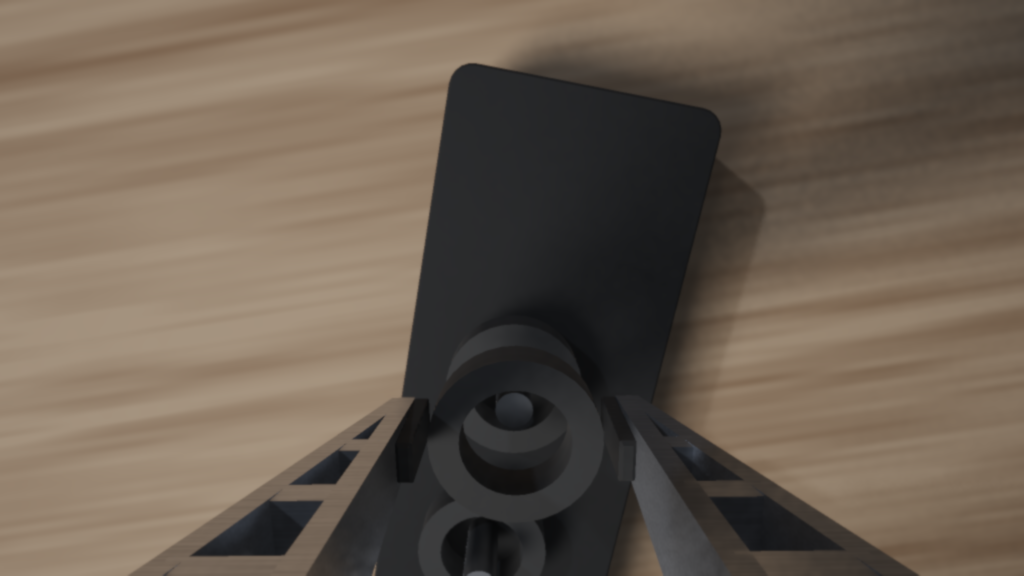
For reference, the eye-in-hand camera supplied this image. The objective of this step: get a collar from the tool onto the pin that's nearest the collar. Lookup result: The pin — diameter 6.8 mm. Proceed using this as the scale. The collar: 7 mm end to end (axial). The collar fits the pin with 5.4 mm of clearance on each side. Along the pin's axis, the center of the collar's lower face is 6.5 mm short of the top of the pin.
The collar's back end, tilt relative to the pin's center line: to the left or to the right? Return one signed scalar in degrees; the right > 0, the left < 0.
0

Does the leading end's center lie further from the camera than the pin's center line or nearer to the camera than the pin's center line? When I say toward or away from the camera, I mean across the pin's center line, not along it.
Nearer

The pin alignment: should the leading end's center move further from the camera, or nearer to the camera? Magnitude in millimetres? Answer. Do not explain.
0.9 mm further

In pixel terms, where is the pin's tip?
[514, 410]

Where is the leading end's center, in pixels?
[515, 422]

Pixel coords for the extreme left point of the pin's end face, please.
[495, 410]

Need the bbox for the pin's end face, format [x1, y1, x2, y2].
[495, 393, 532, 427]

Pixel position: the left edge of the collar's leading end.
[434, 423]

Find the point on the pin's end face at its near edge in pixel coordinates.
[514, 393]

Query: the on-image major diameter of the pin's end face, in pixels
37

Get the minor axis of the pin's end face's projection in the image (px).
34

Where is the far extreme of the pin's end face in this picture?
[514, 427]

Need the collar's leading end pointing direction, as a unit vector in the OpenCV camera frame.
[0.00, -0.20, 0.98]

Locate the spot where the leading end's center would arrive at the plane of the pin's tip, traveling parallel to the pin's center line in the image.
[515, 405]

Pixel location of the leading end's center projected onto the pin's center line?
[514, 427]
